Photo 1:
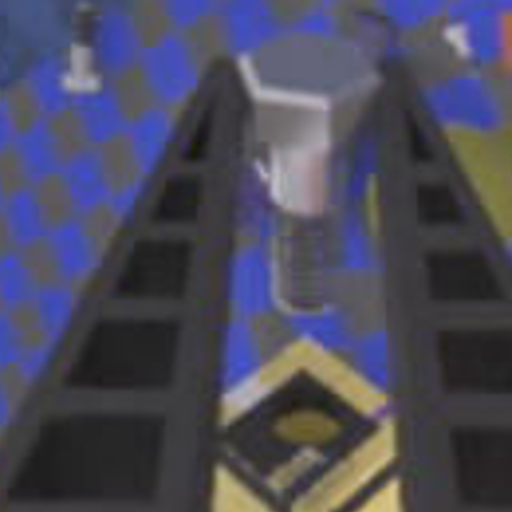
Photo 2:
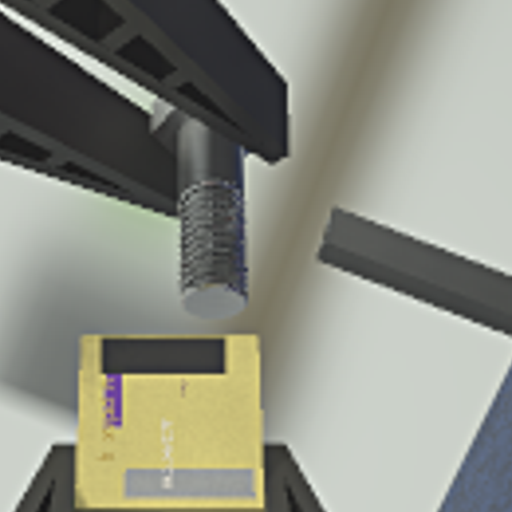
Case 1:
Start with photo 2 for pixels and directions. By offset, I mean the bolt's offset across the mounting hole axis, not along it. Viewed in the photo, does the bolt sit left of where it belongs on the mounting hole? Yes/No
No
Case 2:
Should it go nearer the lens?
Yes
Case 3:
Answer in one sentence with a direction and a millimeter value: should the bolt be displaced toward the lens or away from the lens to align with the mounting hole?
It should be displaced 7.2 mm toward the lens.
